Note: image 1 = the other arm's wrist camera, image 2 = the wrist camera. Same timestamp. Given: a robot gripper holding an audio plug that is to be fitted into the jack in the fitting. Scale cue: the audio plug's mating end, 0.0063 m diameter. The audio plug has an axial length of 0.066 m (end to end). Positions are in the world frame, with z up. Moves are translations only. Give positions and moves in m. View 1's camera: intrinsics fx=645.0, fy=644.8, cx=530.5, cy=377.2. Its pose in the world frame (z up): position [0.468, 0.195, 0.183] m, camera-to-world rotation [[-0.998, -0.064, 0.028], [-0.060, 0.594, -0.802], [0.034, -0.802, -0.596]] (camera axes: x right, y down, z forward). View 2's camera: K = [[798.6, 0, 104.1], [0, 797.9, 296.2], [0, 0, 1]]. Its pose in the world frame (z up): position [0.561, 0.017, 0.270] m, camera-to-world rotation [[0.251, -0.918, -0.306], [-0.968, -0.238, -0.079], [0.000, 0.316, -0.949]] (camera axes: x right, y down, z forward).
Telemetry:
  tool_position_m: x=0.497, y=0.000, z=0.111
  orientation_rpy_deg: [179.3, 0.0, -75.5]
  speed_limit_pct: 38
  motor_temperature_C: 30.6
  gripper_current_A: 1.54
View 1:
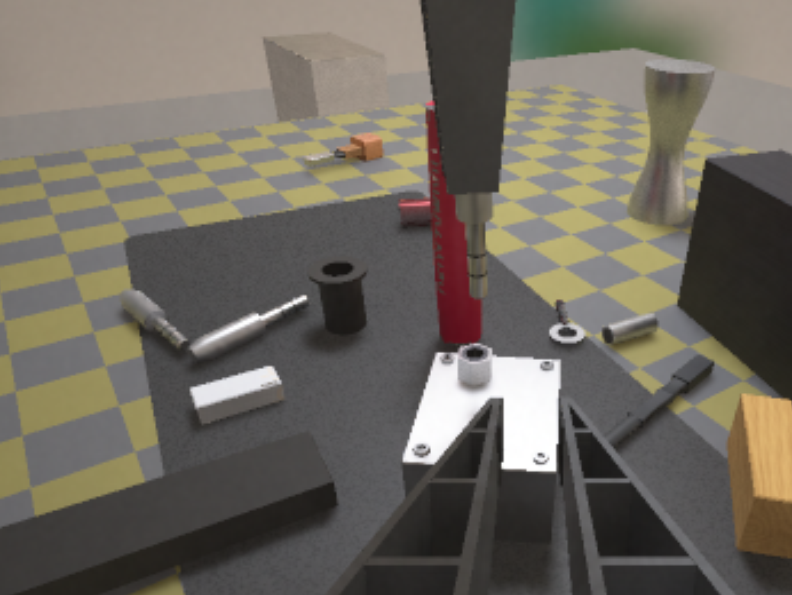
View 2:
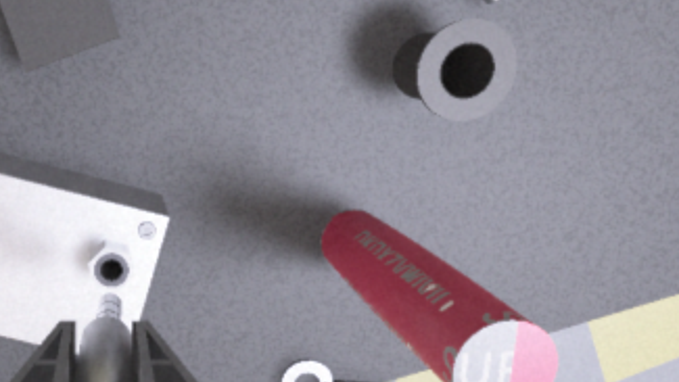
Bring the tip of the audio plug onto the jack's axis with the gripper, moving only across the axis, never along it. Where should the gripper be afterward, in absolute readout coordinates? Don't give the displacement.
x=0.499, y=0.000, z=0.111

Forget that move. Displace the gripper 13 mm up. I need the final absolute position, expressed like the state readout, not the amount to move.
x=0.497, y=0.000, z=0.124
